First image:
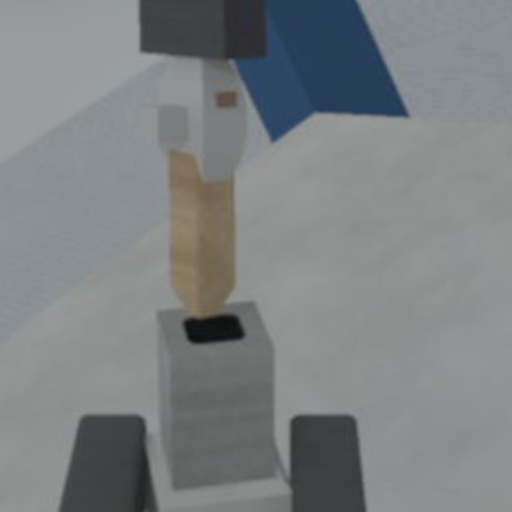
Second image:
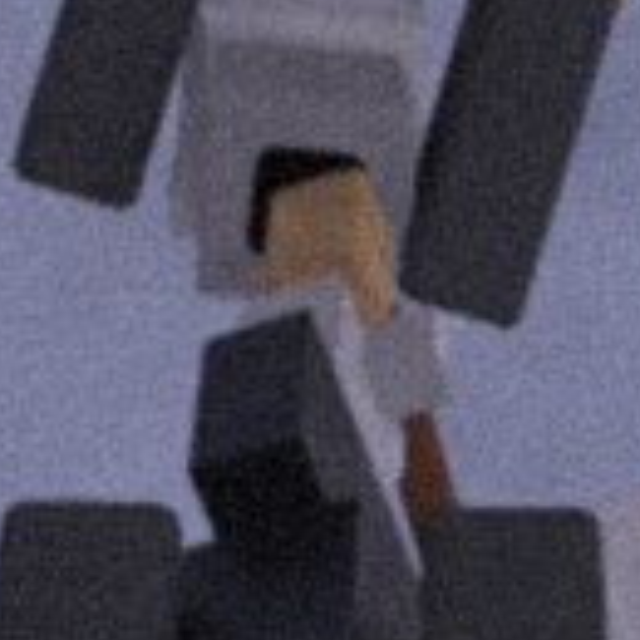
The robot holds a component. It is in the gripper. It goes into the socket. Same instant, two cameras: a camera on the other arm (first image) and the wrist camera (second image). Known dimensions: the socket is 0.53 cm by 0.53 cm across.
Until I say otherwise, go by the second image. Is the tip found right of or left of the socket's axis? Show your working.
Tip at (333, 198), socket at (306, 205)
Gap along the axis ≈ 2.2 mm
Pushed straight in, it lands at (332, 187)
Its miss has a component of 25.8 px right
Scale that way ≈ 20.04 px/mm
Offset = 25.8 / 20.04 = 1.3 mm
Final answer: Right
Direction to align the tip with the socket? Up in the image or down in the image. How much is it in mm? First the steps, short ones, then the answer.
Tip at (333, 198), socket at (306, 205)
Gap along the axis ≈ 2.2 mm
Pushed straight in, it lands at (332, 187)
Its miss has a component of 17.8 px up in the image
Scale that way ≈ 20.01 px/mm
Offset = 17.8 / 20.01 = 0.9 mm
Final answer: 0.9 mm down
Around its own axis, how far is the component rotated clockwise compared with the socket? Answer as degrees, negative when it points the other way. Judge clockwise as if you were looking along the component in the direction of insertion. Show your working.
Across its tip, its midline runs from (312, 205) to (354, 191)
Matched to the socket, that would run from (311, 196) to (355, 201)
So it's rolled about 26° counterclockwise
Final answer: -26
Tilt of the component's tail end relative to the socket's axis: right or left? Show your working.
Tip at (333, 198)
30 mm back along its center line: (309, 536)
If it were straight, that would be at (358, 390)
The difference has a component of 47.7 px left
At about 24.28 px/mm, that's 47.7 / 24.28 = 2.0 mm
Its tail end leans asin(2.0 / 30) = 4° that way, so its tip points right
Final answer: Left
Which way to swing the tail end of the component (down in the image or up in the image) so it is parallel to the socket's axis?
Up
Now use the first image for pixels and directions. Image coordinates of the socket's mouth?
(213, 328)
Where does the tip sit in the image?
(202, 314)
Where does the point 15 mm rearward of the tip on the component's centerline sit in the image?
(201, 156)
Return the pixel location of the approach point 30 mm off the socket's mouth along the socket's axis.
(208, 27)
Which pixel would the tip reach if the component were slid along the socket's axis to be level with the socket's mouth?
(203, 334)
